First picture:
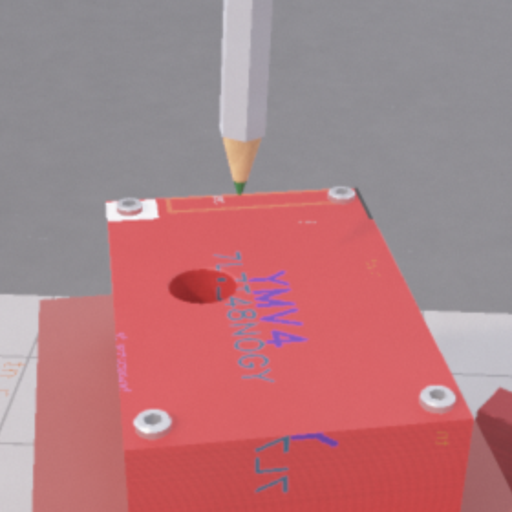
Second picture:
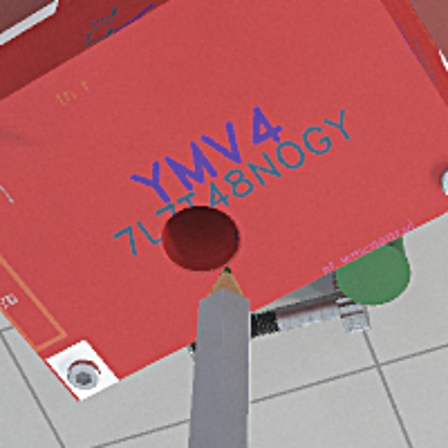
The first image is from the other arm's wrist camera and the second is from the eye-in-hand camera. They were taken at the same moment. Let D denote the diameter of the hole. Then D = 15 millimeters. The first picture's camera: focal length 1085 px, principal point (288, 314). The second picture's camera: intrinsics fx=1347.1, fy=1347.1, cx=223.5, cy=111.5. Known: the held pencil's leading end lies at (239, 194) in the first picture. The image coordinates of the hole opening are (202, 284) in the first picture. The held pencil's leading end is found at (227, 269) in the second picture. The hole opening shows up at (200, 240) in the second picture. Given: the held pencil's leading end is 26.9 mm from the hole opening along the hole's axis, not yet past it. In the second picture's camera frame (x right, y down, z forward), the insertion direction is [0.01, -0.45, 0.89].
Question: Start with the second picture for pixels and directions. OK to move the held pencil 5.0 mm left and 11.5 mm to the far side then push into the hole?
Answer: No. Swing the held pencil's rear end 2° to the far side, pivoting on its leading end. Then make that move, and slide it straight in.
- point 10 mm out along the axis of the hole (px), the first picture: (201, 244)
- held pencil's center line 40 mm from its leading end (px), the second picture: (220, 415)
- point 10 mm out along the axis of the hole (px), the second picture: (198, 269)
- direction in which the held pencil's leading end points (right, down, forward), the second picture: [0.03, -0.42, 0.91]
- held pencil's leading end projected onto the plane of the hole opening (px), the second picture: (228, 189)
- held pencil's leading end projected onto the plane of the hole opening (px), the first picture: (239, 308)
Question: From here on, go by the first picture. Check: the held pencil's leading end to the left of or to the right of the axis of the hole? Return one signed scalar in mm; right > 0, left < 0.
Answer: 7.8
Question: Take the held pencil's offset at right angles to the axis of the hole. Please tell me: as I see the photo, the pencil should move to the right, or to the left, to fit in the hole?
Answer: To the left
